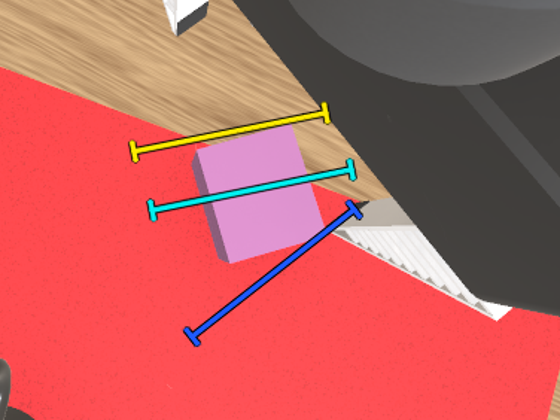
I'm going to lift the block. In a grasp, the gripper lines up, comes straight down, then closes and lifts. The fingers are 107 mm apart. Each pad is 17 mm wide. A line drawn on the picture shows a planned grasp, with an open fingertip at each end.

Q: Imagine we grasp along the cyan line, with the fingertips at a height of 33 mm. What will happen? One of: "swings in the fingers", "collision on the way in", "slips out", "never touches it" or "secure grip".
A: secure grip
